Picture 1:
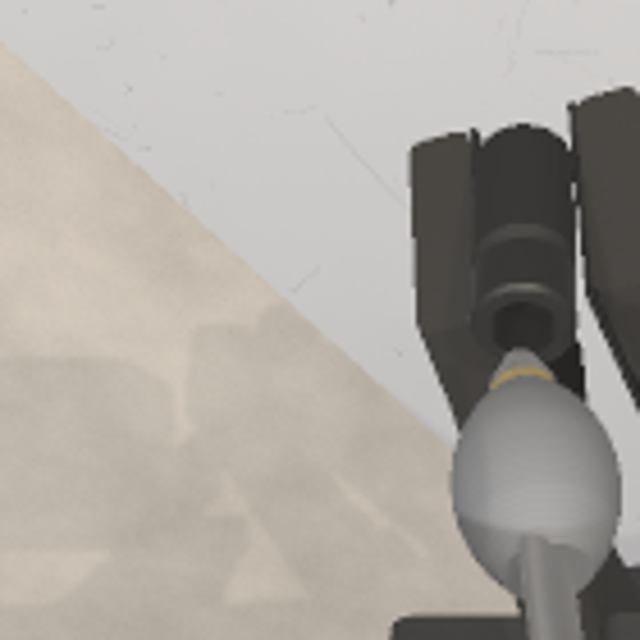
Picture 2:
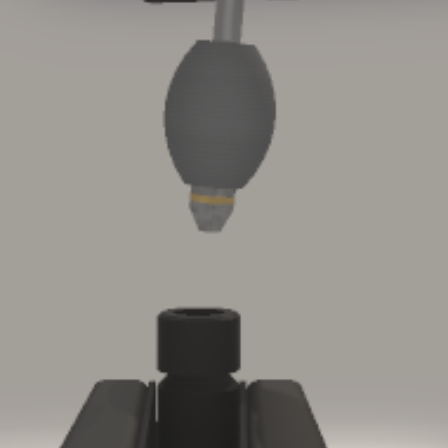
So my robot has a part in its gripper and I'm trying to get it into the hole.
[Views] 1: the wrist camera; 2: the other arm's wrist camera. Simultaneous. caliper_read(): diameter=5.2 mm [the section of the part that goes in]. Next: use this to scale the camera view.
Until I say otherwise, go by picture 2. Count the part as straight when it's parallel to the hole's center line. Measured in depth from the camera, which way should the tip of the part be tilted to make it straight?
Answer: Toward the camera
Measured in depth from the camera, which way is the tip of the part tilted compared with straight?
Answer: Away from the camera
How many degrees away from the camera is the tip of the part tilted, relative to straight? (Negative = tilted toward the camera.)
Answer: 3°
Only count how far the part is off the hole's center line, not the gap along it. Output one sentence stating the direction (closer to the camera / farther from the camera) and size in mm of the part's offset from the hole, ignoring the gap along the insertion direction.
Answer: The part is 4 mm farther from the camera.
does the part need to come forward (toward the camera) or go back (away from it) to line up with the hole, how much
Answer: forward, 4 mm
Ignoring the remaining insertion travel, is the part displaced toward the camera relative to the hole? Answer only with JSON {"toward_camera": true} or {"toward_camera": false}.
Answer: {"toward_camera": false}
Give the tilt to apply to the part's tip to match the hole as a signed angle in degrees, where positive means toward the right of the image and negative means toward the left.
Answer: +5°
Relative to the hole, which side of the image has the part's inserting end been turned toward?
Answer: Left
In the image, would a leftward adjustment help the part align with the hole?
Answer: Yes
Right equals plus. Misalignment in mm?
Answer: 1 mm
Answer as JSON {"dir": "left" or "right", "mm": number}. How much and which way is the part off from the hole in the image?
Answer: {"dir": "right", "mm": 1}
